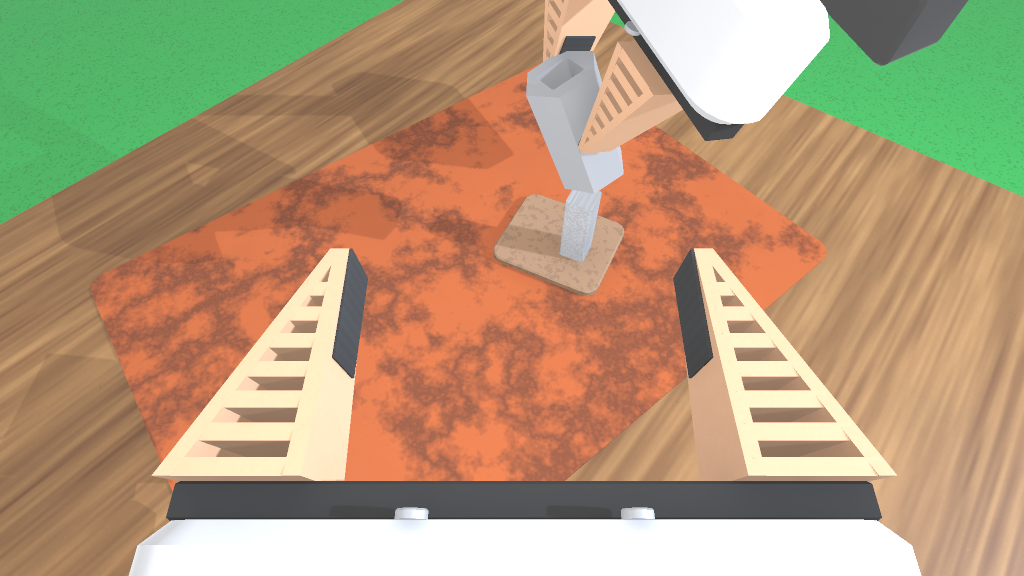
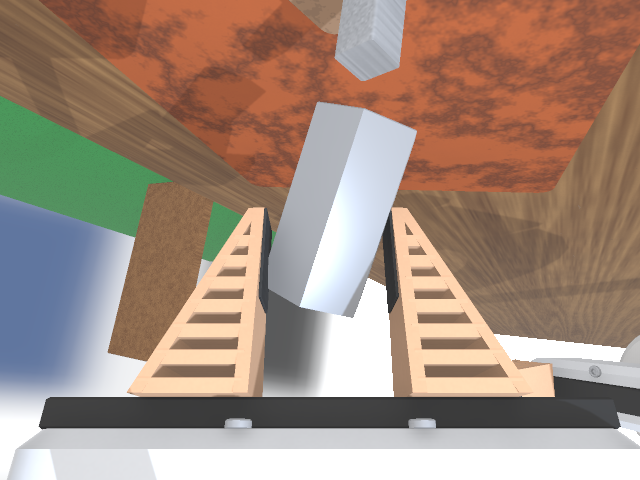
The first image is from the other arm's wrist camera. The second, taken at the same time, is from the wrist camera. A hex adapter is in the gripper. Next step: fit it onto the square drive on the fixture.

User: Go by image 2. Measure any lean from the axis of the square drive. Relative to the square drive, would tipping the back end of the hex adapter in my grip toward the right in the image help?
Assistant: Yes

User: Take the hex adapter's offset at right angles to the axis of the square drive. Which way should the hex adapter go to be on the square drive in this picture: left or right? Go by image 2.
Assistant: left

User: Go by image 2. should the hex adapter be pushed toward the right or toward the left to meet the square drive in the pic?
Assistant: toward the left

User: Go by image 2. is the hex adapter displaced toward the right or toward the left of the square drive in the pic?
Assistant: toward the right

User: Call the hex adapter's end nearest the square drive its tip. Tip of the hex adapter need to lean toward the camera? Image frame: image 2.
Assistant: No

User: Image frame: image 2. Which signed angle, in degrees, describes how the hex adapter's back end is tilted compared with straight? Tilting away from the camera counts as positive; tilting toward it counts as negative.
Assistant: +19°

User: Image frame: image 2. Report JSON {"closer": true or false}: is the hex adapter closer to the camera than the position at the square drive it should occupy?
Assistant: {"closer": true}

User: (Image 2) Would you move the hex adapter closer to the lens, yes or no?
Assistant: No

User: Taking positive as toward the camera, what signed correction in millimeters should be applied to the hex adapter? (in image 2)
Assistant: -0.9 mm
